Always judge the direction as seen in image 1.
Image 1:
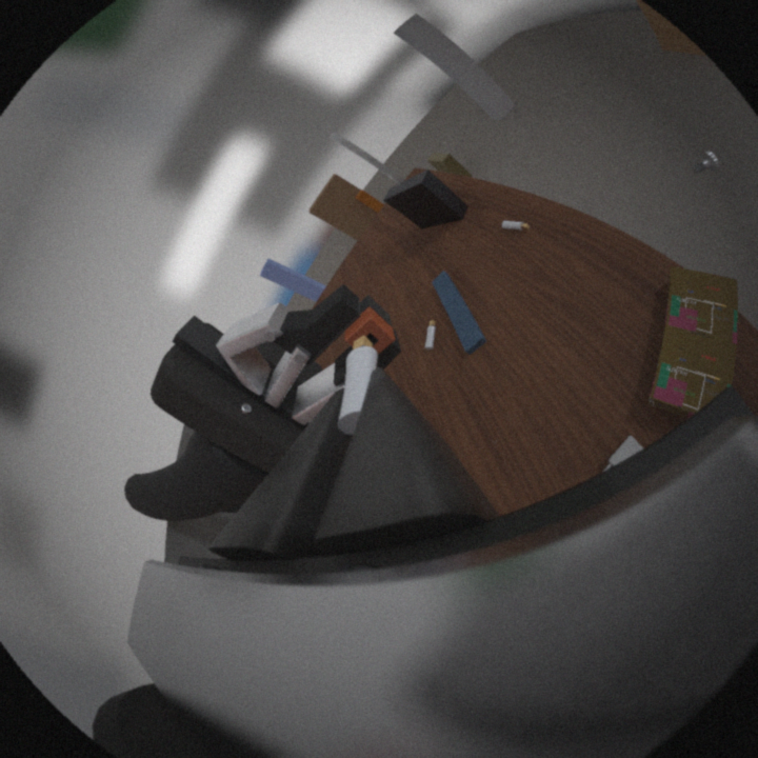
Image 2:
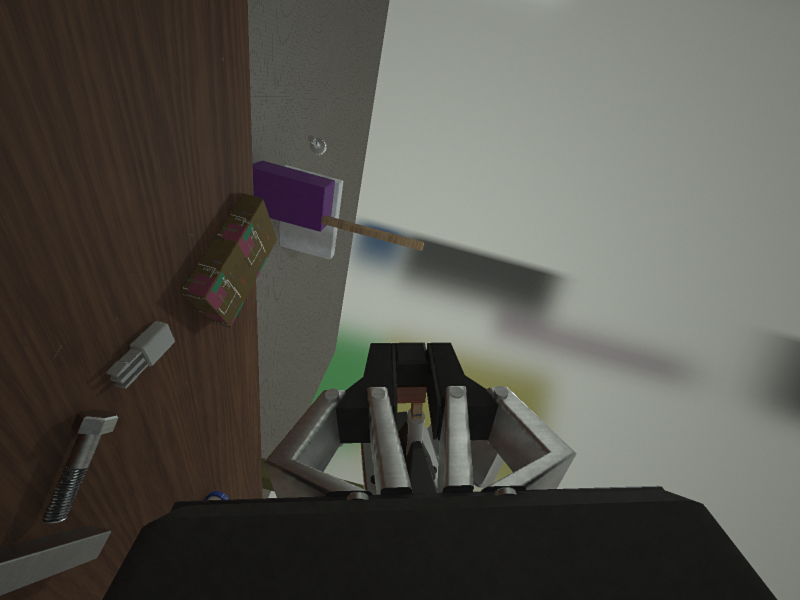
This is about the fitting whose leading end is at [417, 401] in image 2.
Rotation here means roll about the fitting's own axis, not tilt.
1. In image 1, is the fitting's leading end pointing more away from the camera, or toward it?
Away

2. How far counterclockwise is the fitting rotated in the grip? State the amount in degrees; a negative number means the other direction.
0
